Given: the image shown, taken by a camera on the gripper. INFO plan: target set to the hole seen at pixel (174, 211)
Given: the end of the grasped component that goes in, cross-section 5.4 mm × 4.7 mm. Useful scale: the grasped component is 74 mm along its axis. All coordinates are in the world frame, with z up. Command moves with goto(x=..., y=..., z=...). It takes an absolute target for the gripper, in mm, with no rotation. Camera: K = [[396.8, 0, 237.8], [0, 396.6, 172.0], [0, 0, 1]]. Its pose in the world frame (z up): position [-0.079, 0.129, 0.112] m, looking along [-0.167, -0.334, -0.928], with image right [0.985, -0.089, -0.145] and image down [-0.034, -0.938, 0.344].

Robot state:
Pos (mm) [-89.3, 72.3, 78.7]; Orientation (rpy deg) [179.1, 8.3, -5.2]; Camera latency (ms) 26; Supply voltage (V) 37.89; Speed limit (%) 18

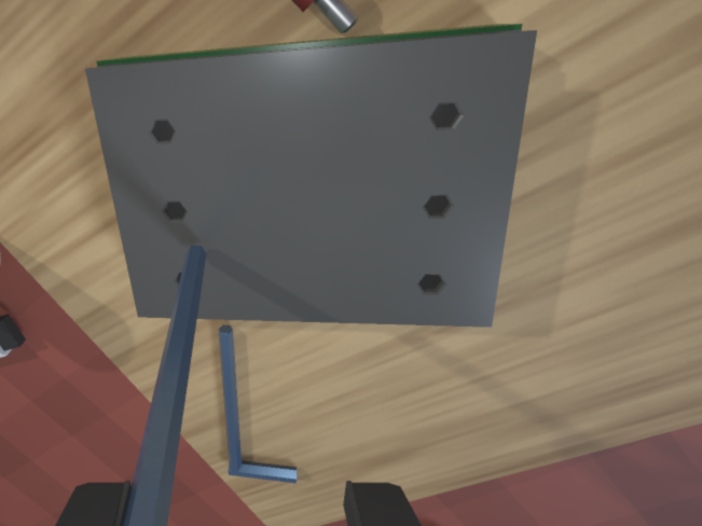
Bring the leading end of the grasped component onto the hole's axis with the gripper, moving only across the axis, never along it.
goto(x=-94.6, y=83.2, z=78.7)
